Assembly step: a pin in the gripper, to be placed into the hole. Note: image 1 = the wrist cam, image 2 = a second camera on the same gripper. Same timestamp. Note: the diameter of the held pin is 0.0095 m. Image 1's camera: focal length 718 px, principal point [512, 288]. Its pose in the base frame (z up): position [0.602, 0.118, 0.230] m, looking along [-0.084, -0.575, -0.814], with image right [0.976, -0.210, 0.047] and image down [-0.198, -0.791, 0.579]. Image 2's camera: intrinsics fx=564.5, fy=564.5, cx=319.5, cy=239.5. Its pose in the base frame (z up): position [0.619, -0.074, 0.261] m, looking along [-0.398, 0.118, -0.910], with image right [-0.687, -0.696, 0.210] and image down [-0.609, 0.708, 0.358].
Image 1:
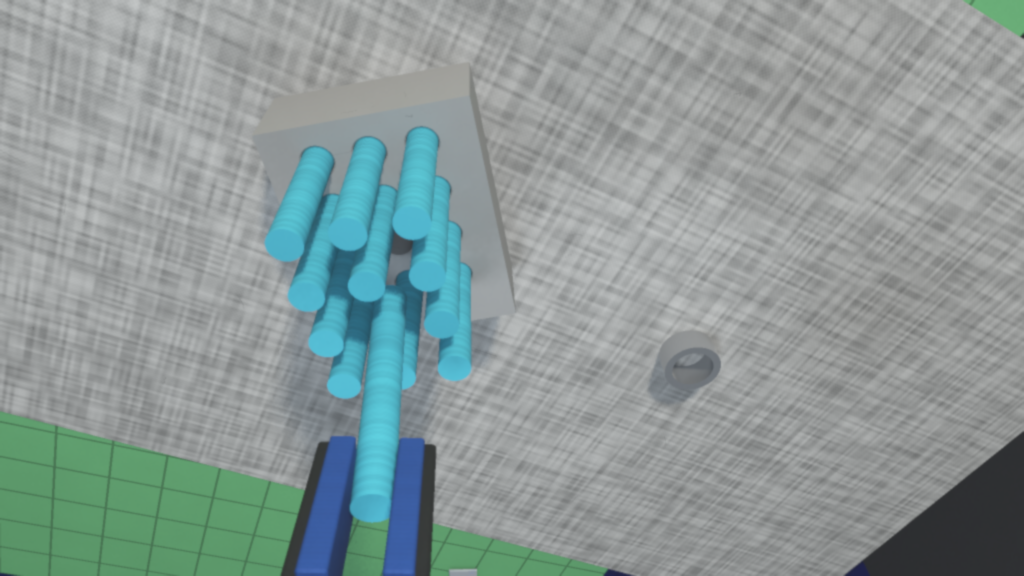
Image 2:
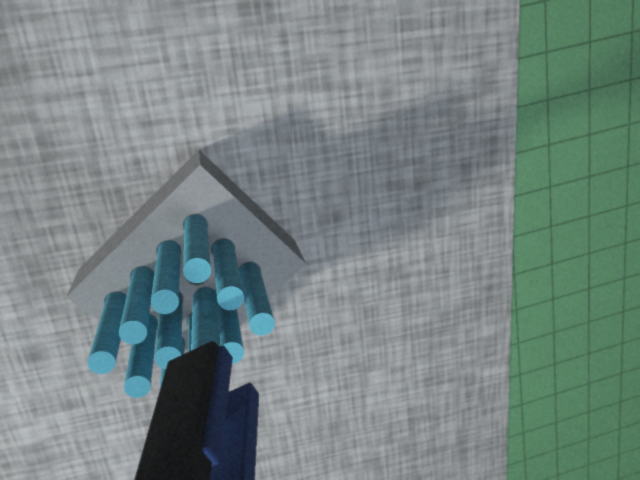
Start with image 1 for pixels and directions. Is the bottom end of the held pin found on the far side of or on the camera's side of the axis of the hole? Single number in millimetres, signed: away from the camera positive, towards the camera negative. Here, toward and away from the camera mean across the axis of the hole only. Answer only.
3
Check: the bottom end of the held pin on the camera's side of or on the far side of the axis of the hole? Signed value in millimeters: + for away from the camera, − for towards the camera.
3
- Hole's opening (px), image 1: [397, 243]
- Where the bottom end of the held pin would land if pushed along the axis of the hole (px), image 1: [397, 251]
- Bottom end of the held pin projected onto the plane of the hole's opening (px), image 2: [203, 271]
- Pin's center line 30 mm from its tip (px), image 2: [205, 334]
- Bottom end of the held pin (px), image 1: [390, 297]
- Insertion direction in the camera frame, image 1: [-0.05, -0.58, 0.81]
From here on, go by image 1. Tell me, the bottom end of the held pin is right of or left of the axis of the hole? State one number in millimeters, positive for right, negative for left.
0
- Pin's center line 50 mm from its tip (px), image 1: [380, 420]
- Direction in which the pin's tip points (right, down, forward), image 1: [-0.08, -0.58, 0.81]
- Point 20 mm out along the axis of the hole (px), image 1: [392, 277]
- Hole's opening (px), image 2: [197, 274]
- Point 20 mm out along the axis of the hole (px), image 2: [198, 295]
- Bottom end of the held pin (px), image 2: [205, 297]
